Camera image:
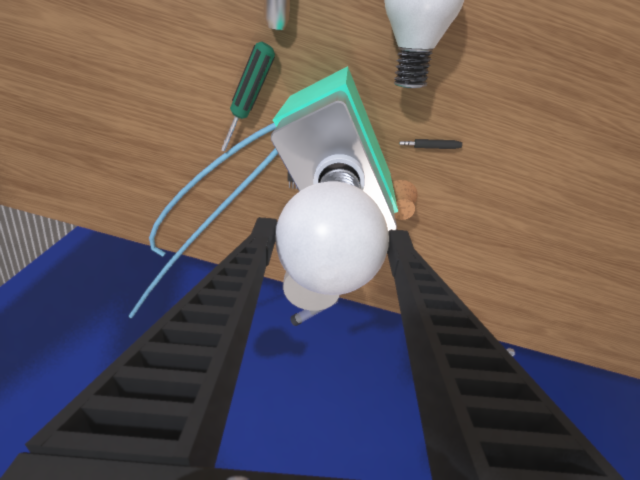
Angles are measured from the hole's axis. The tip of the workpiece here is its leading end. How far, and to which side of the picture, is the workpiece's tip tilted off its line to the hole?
2° to the right
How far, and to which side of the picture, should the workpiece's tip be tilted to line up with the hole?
2° to the left
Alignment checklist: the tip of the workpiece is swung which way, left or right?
right
